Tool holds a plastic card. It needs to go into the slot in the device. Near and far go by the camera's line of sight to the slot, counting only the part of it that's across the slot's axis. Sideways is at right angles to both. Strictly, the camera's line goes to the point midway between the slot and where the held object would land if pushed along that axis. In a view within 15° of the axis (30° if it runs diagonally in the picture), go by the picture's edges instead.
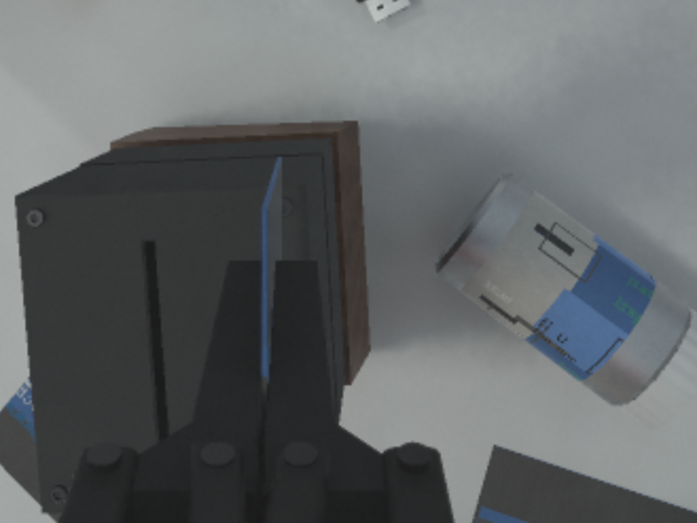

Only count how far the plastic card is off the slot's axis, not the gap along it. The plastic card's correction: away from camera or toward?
Away from the camera.

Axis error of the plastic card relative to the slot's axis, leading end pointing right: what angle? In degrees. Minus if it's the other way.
-3.0

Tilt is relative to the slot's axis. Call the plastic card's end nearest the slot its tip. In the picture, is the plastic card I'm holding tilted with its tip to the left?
Yes

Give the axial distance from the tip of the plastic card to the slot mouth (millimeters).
7.8

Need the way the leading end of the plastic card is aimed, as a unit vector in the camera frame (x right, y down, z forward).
[0.00, -0.05, 1.00]

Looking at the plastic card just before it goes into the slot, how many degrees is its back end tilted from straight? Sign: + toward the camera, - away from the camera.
+4.7°

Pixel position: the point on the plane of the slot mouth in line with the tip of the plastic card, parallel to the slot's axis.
[283, 263]

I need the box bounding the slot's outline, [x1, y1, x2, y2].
[143, 241, 170, 460]

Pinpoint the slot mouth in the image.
[157, 352]

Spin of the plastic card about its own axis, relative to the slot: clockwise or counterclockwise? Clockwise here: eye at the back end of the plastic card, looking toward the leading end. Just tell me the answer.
clockwise

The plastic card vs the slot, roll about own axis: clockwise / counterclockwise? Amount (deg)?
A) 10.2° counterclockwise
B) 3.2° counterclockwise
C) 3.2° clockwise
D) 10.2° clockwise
C
